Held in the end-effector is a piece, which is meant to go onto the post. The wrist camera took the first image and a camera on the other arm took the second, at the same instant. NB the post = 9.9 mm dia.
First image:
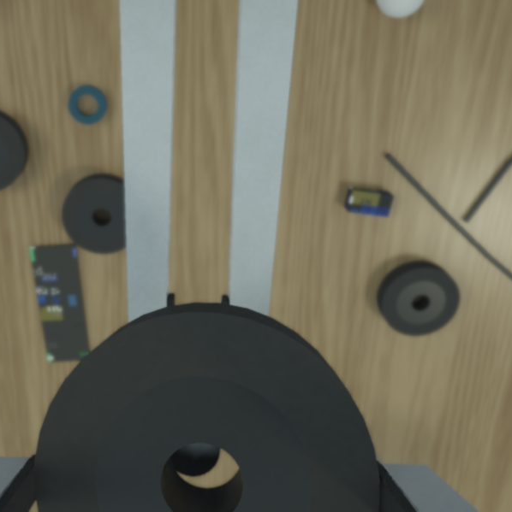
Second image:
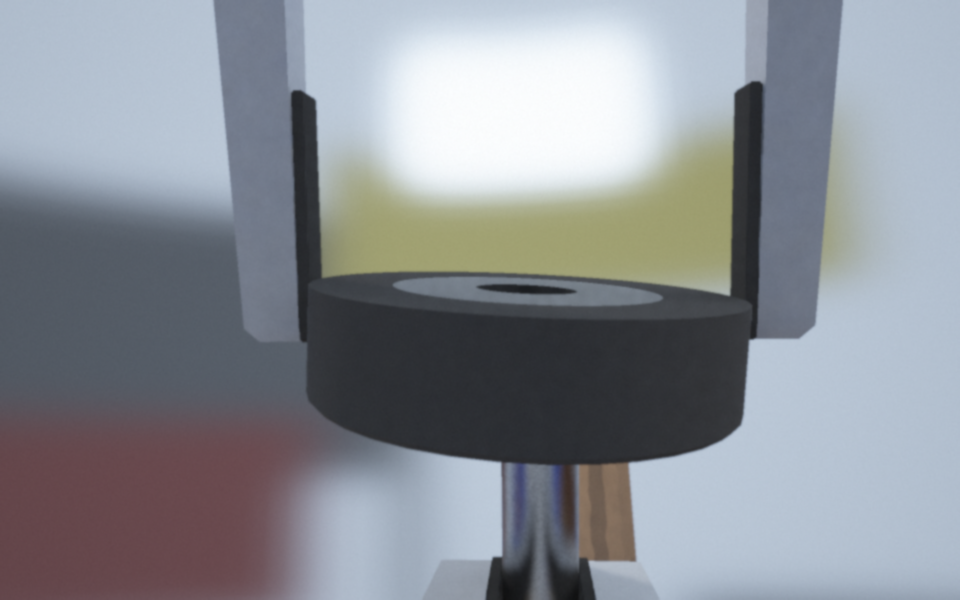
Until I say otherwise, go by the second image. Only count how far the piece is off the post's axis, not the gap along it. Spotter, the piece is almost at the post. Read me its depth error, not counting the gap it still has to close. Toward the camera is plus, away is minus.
+1 mm
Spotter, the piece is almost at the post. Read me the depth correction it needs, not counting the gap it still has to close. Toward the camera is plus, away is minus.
-1 mm
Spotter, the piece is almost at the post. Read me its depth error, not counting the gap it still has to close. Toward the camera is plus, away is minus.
+1 mm
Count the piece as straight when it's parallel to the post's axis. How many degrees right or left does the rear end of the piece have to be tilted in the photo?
3° left.
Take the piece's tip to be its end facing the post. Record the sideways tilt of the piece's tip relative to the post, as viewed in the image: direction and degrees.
Left, 3°
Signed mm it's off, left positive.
2 mm
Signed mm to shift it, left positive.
-2 mm
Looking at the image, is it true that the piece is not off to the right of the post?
Yes
